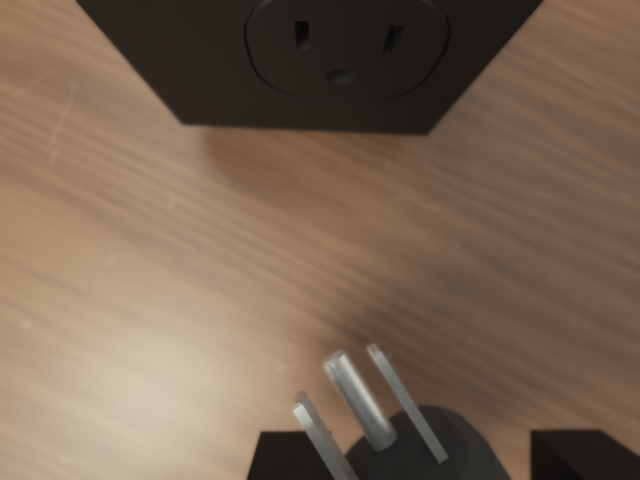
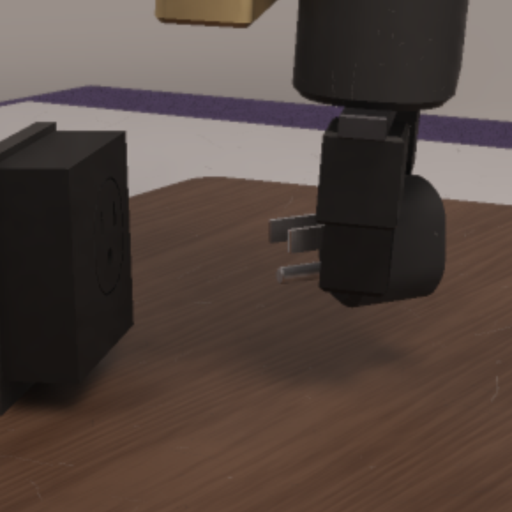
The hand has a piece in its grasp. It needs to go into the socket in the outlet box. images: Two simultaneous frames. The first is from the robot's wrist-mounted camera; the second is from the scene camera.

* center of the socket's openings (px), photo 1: [344, 58]
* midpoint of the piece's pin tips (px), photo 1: [333, 364]
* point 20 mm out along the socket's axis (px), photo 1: [340, 185]
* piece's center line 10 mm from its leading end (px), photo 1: [368, 420]
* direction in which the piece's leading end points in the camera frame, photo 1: [-0.54, -0.84, 0.07]
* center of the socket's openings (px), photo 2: [109, 236]
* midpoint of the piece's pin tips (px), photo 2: [278, 255]
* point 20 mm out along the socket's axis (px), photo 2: [179, 237]
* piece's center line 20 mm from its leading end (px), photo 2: [346, 245]
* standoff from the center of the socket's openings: 47.2 mm
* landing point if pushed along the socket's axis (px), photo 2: [109, 251]
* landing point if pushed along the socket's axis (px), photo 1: [342, 72]
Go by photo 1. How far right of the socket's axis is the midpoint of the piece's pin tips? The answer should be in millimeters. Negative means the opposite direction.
-0.2
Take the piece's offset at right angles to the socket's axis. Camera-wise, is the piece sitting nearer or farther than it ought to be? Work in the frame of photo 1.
farther
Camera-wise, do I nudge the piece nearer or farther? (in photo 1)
nearer
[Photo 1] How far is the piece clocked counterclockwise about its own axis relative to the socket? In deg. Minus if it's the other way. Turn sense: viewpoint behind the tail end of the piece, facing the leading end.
1
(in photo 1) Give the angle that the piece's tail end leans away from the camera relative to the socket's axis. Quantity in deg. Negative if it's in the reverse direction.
2
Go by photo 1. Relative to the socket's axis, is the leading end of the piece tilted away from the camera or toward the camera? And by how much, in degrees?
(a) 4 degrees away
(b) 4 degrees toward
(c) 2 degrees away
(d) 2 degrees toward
d
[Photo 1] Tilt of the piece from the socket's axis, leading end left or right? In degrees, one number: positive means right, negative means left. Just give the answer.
-34
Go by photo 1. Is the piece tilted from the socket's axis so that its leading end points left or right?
left
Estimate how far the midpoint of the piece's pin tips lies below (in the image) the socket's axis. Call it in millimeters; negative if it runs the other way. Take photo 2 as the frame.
4.2
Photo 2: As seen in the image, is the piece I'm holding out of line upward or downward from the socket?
downward
